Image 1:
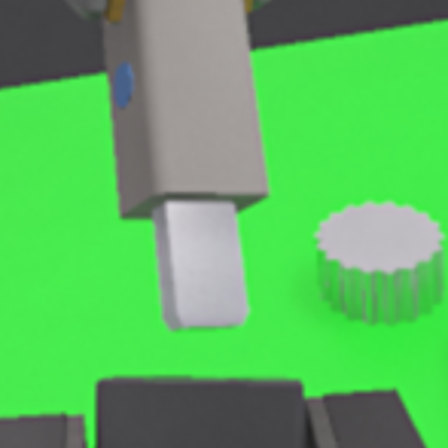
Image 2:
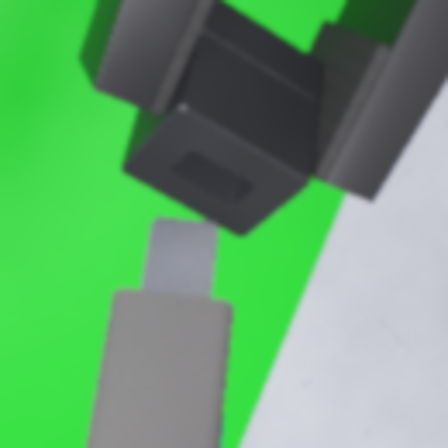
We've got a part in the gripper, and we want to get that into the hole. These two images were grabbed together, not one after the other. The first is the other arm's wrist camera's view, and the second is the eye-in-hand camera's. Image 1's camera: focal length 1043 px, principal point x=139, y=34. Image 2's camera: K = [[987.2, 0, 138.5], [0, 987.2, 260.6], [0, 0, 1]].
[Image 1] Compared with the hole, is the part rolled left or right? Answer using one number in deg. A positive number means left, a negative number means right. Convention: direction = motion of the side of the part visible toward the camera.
-30
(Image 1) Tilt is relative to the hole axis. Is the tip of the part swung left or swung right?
It's swung right.
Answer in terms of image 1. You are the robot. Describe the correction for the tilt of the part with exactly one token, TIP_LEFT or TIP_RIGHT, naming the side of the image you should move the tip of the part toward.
TIP_LEFT
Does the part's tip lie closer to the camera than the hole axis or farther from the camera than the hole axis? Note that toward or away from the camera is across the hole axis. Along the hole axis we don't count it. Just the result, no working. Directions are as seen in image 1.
farther
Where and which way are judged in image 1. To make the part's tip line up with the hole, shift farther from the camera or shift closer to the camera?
closer
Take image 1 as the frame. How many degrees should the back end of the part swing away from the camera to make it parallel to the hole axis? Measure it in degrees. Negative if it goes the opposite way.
-6
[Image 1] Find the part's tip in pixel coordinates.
x=206, y=328
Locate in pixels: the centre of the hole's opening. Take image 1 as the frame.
x=203, y=377
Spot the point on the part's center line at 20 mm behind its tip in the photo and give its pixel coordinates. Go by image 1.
x=187, y=156
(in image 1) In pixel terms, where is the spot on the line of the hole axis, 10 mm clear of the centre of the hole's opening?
x=203, y=280
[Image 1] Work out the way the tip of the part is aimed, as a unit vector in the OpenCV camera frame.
[0.09, 0.92, -0.38]
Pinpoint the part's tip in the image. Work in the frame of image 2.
x=185, y=226
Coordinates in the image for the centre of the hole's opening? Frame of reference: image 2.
x=213, y=178
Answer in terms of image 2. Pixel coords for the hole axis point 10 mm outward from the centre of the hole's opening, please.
x=201, y=236
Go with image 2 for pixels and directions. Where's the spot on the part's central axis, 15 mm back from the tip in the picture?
x=171, y=326
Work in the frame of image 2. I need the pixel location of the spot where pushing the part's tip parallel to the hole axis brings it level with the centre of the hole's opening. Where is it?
x=192, y=197
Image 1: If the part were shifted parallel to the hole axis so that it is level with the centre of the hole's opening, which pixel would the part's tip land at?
x=207, y=376
